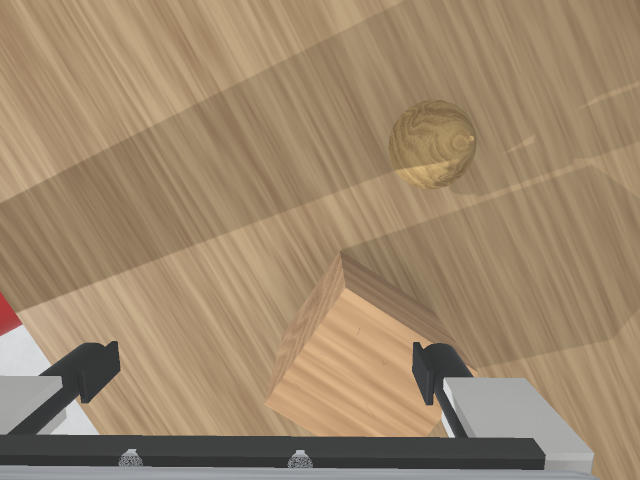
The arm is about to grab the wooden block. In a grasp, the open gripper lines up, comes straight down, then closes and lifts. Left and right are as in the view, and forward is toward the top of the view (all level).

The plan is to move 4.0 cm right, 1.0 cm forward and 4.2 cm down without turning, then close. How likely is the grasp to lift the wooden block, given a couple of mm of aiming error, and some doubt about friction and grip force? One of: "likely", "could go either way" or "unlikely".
unlikely

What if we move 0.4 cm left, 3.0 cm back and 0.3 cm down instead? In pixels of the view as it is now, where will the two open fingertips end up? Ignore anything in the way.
(122, 422) and (397, 424)

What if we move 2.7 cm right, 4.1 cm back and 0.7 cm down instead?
(204, 442) and (471, 444)

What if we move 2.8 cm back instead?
(126, 425) and (409, 426)

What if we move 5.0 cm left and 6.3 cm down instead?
(87, 297) and (290, 298)

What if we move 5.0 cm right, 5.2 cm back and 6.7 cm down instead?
(280, 386) and (474, 387)

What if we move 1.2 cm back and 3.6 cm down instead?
(162, 342) and (394, 342)

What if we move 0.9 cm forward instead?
(117, 331) and (413, 332)
